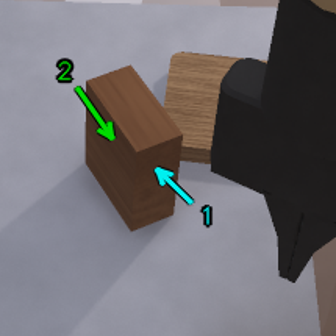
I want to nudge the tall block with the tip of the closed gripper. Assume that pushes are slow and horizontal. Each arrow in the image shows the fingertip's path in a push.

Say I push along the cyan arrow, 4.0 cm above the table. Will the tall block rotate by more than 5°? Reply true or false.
false
